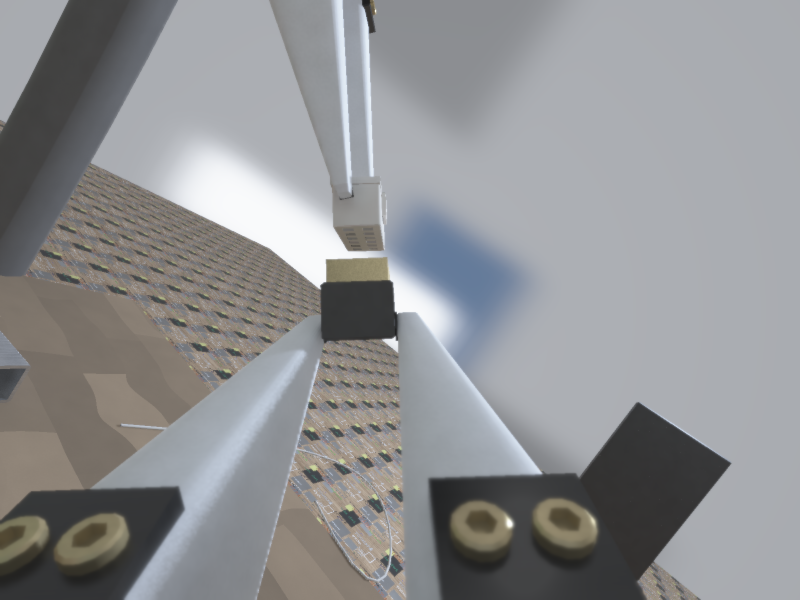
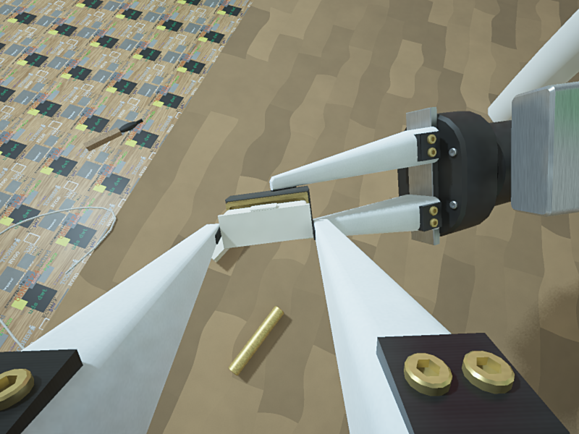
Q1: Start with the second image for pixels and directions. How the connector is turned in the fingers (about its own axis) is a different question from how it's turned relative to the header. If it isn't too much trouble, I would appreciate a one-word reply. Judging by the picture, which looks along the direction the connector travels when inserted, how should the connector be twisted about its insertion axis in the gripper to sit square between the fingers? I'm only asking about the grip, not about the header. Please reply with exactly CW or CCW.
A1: CW
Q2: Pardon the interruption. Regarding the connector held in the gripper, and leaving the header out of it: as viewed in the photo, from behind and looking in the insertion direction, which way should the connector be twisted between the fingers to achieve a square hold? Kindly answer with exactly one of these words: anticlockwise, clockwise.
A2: clockwise
